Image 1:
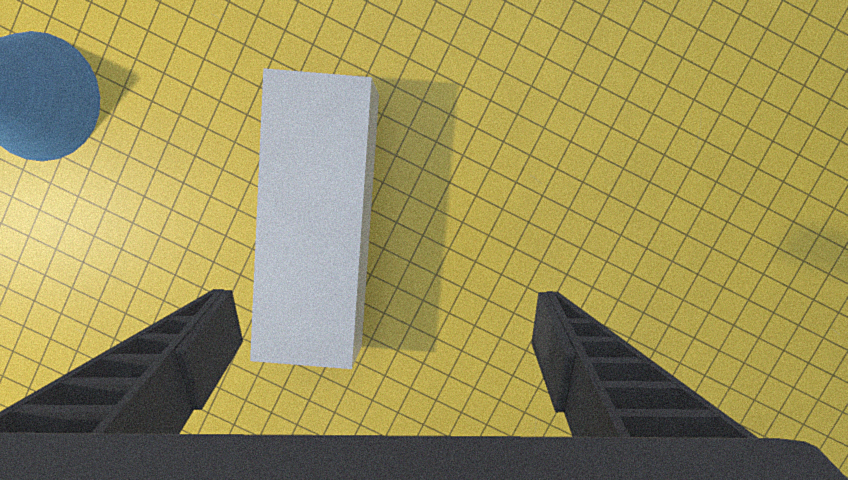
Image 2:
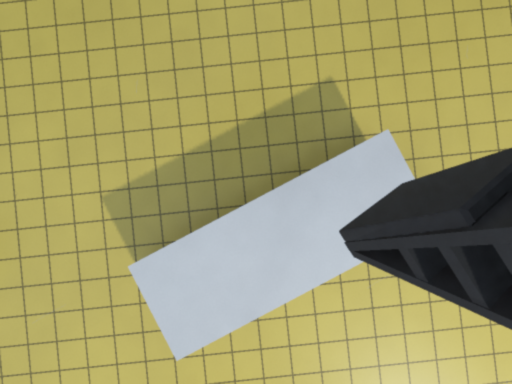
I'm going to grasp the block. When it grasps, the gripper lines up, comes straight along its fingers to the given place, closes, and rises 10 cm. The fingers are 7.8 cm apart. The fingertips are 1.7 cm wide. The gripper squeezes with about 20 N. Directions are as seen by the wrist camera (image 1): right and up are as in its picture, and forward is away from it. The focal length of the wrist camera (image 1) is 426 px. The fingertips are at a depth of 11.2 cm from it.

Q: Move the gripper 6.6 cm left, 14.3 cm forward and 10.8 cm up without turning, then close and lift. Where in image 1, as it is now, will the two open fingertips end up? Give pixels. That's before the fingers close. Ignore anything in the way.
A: (232, 93) and (362, 94)

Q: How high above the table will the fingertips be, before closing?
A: 2.8 cm

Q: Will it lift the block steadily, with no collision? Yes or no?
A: No
